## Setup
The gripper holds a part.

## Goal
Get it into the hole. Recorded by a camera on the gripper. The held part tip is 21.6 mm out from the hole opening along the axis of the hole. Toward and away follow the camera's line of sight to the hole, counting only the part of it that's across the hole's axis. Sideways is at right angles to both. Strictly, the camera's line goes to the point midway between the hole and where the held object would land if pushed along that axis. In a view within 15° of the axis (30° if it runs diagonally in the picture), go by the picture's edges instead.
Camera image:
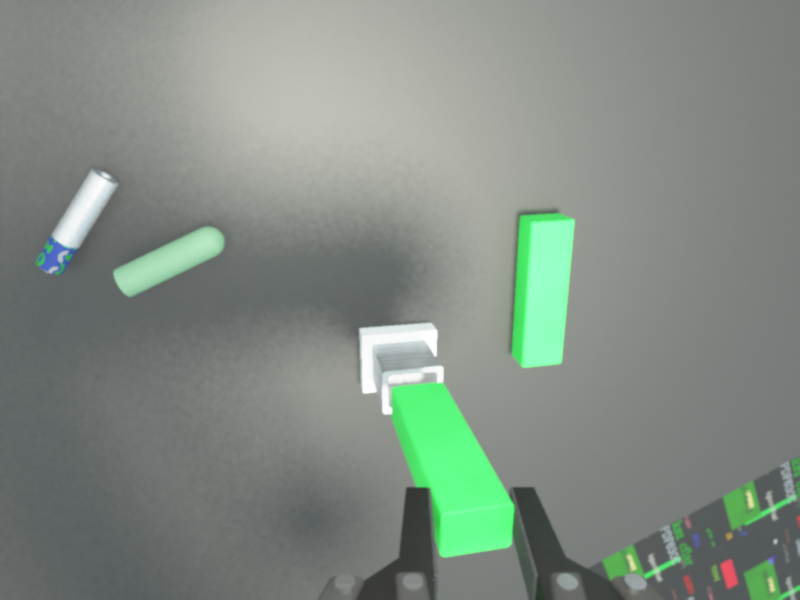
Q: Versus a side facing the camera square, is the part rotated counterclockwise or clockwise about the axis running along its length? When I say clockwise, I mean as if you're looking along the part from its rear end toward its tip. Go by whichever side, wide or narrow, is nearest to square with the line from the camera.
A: Clockwise
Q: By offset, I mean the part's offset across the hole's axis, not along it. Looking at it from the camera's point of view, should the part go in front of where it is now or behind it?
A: behind
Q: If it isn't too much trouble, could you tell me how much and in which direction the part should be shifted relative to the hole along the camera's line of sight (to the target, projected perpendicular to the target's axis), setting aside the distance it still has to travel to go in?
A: 8 mm away from the camera
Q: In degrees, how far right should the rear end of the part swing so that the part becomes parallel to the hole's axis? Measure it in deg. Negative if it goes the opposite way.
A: 0.0
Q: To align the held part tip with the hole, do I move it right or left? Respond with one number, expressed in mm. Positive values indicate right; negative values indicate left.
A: 0
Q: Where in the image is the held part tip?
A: [417, 401]
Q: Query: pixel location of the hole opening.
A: [412, 390]
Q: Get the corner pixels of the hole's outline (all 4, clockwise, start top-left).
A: [388, 376], [437, 371], [436, 403], [388, 408]
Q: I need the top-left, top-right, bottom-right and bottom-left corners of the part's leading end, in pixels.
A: [391, 386], [444, 381], [443, 415], [391, 420]
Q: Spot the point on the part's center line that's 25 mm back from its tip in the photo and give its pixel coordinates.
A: [434, 436]
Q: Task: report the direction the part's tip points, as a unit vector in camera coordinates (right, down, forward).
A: [-0.20, -0.34, 0.92]
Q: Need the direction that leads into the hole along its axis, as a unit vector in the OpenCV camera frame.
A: [-0.20, -0.34, 0.92]
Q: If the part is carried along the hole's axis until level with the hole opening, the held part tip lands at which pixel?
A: [405, 375]
